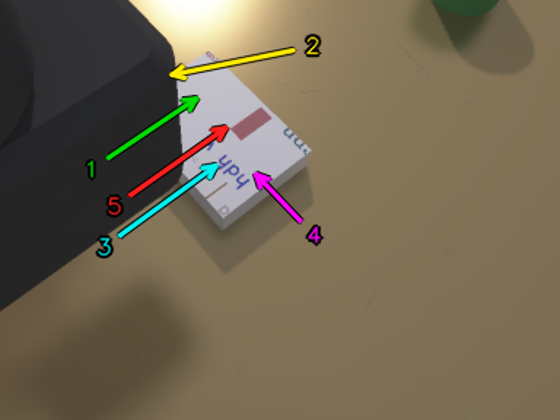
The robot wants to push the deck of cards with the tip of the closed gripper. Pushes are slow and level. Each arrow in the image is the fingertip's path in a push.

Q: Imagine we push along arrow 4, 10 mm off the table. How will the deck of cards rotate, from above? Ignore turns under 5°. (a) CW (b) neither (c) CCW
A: b
